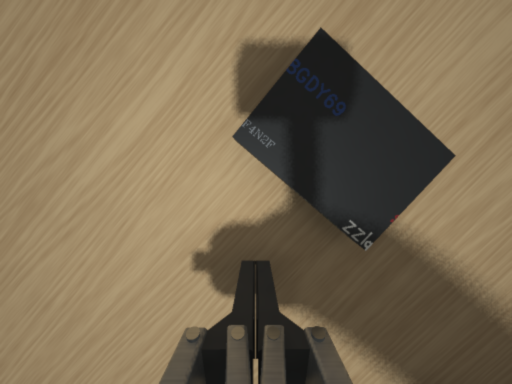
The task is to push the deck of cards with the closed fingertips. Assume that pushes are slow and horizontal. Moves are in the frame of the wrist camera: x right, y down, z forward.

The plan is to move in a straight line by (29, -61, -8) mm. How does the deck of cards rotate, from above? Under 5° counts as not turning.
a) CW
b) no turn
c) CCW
a
